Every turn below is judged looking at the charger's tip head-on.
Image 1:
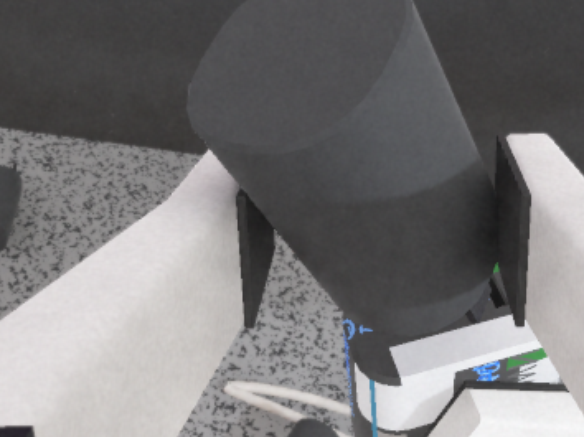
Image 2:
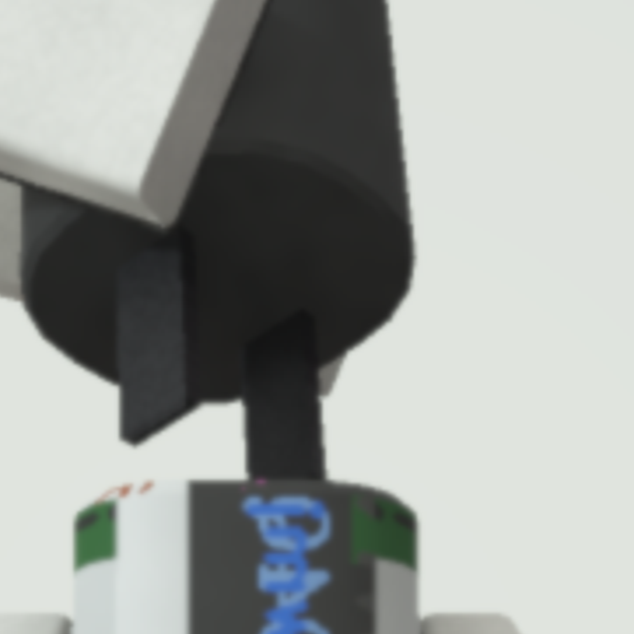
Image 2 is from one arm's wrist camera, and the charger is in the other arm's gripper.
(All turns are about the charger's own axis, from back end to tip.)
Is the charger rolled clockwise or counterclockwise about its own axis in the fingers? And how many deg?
Counterclockwise, 24°
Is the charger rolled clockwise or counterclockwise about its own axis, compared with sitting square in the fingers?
Counterclockwise
